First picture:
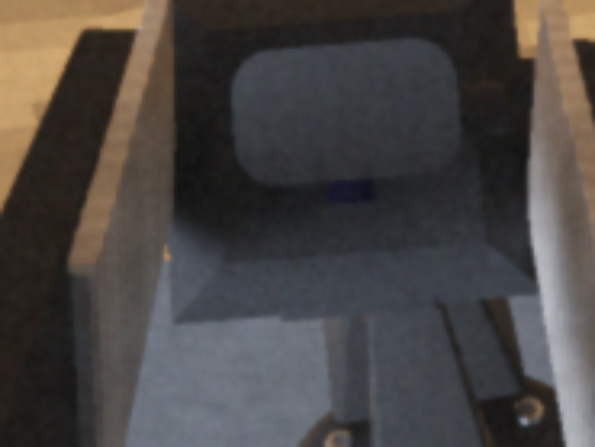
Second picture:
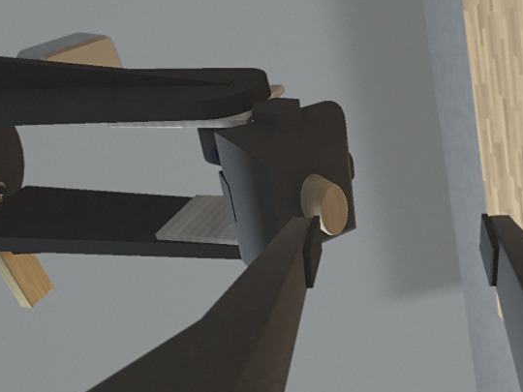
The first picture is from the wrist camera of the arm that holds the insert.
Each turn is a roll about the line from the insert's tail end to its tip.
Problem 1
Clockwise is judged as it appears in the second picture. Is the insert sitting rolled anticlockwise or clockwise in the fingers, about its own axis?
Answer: clockwise

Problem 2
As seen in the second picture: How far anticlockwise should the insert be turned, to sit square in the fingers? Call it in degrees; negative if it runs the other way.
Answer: +5.9
